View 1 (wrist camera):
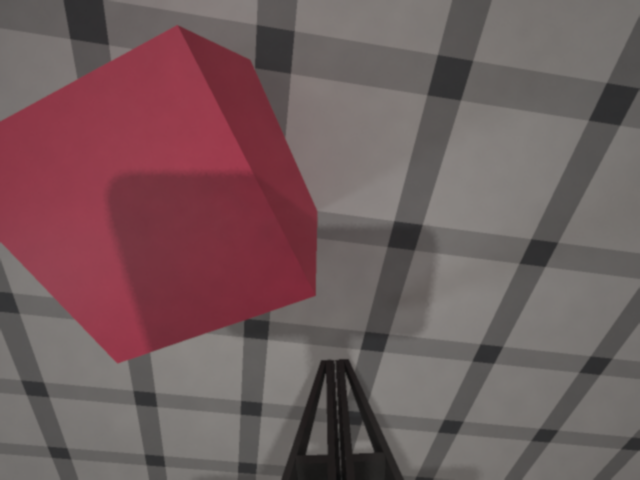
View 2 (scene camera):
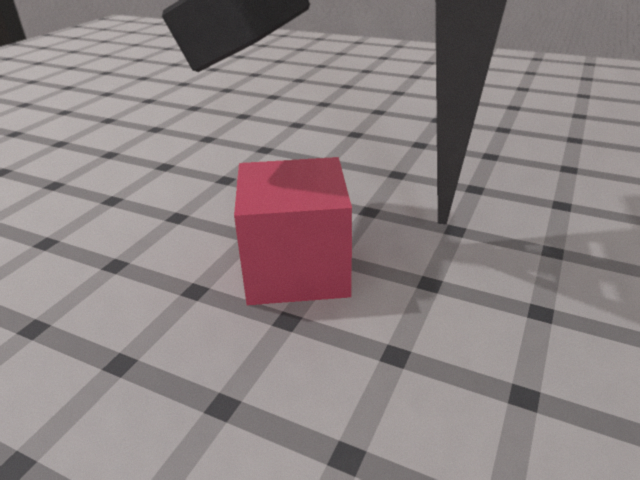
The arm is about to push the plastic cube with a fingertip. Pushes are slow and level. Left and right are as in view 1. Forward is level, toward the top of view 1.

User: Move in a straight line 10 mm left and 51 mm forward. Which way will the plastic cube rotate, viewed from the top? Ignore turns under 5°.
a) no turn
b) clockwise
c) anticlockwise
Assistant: c

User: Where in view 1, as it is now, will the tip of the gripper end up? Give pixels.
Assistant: [297, 213]

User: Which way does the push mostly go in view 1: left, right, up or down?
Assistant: up

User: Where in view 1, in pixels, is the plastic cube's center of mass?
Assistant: [190, 195]
